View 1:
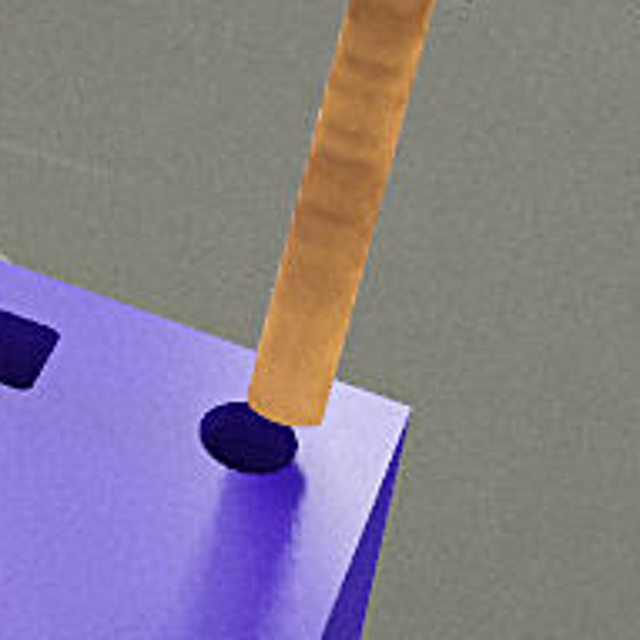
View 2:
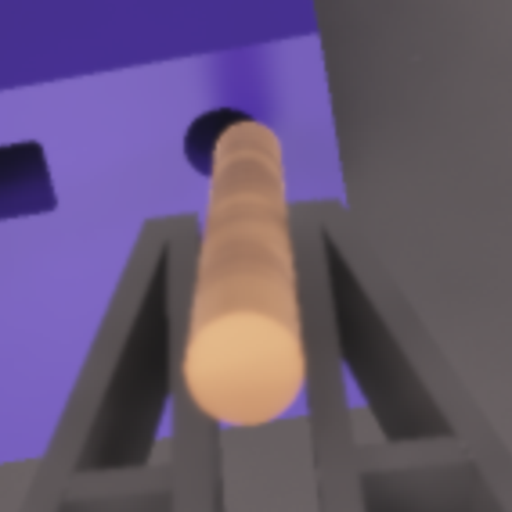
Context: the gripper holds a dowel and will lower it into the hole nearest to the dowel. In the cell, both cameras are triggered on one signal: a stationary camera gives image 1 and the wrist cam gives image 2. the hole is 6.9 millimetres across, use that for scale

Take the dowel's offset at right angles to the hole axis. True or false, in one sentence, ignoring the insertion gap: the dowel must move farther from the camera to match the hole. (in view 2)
True, it must move farther from the camera.
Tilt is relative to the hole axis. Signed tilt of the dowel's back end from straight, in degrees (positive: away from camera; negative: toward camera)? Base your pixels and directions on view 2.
-18.9°
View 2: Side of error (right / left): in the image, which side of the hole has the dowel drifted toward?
Right
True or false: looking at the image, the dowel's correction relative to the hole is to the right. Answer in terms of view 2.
False
